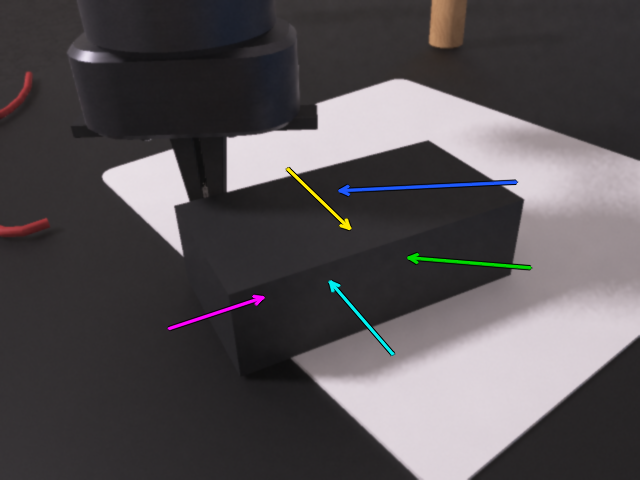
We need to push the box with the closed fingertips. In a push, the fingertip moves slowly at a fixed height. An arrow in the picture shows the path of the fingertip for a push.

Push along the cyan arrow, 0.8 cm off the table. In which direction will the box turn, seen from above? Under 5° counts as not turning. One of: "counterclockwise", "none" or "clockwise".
clockwise
